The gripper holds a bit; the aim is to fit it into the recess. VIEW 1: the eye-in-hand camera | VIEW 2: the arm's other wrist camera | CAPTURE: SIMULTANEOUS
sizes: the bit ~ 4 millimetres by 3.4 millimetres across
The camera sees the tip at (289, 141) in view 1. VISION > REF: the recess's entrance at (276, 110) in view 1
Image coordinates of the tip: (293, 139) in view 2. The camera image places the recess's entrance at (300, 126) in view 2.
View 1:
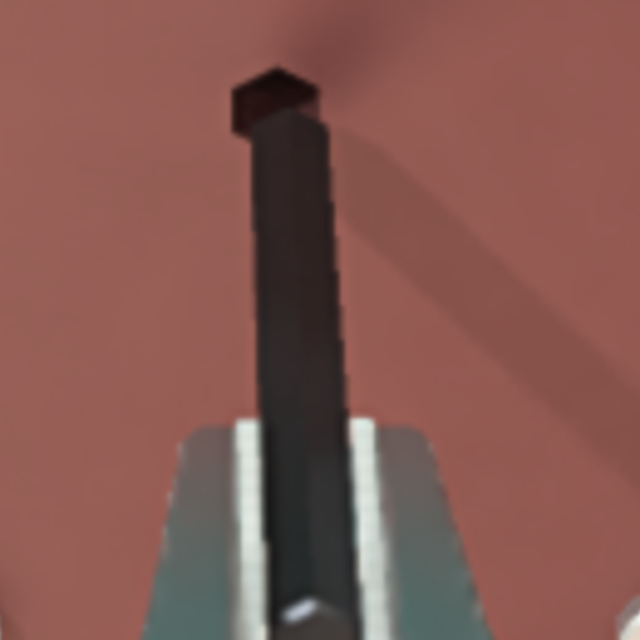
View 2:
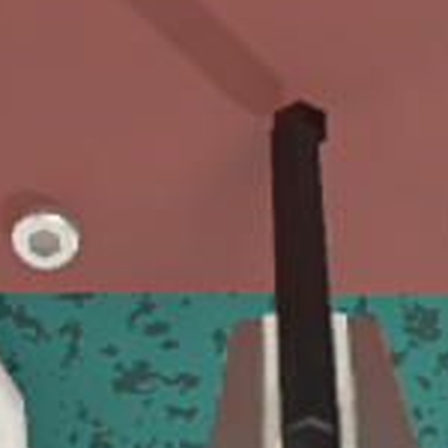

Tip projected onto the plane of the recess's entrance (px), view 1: (287, 115)
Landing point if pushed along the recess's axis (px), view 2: (293, 123)
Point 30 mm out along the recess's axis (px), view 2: (315, 394)
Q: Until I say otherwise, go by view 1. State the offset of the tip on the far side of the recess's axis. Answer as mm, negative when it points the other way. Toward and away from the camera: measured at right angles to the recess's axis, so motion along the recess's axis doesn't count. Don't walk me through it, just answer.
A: 0.3
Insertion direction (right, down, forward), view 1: [0.02, -0.39, 0.92]
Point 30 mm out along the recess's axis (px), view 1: (295, 565)
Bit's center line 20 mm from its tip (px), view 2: (302, 311)
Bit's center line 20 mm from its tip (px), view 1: (302, 426)
